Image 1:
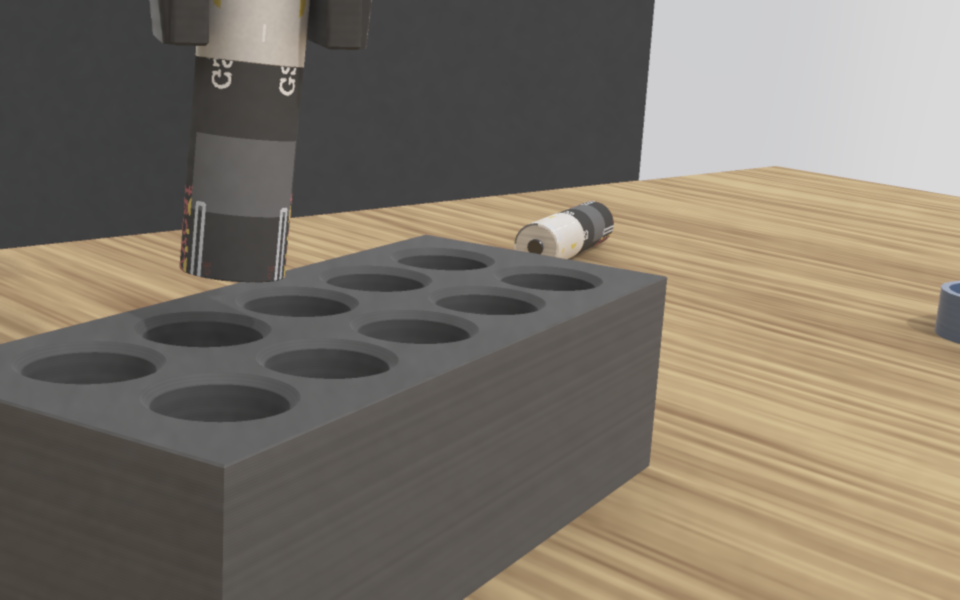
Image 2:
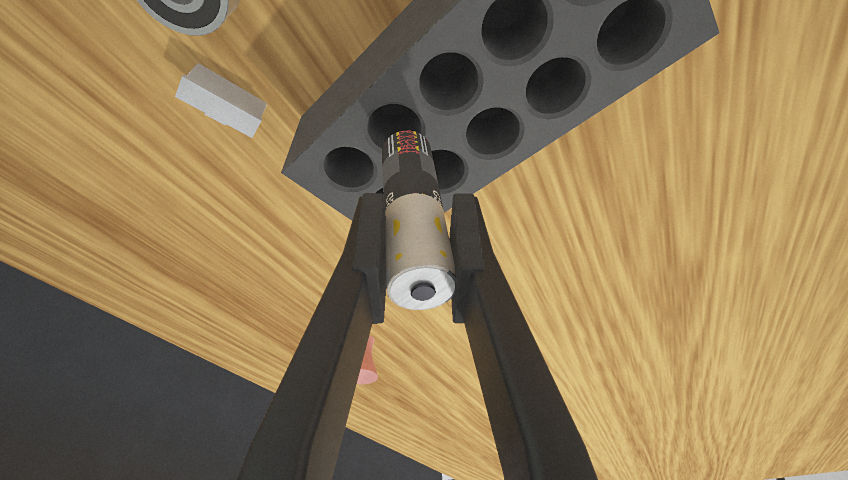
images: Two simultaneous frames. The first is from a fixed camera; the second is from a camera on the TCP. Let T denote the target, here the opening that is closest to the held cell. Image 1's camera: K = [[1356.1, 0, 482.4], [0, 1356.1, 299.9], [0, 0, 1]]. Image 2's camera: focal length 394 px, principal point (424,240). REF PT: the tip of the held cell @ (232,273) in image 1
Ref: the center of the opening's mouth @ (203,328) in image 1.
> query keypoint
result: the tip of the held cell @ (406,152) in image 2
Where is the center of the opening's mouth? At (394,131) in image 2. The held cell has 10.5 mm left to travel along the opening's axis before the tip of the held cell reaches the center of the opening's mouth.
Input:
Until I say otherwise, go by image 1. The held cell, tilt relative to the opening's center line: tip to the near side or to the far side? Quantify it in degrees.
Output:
near side, 3°

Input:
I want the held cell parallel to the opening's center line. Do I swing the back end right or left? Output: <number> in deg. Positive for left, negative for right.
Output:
4

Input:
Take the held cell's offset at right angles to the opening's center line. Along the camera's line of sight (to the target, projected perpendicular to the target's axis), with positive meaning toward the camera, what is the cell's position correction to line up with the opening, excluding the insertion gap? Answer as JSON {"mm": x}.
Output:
{"mm": -1.8}

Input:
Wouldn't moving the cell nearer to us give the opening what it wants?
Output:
No
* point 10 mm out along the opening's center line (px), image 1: (204,273)
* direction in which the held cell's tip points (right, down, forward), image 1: [-0.11, 0.98, 0.17]
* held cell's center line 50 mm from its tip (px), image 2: (417,247)
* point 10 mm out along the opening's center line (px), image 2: (393,145)
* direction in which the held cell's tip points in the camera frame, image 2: [-0.10, -0.70, 0.71]
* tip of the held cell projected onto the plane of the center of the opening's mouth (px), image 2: (406,136)
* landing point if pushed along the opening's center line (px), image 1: (231,331)

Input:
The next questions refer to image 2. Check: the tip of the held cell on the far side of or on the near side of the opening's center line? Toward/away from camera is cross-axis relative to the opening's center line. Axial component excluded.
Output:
far side

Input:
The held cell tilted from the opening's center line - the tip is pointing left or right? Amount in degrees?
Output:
left, 4°

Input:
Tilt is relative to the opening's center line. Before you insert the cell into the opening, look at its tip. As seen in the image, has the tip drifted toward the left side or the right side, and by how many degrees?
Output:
The left side, 4 degrees
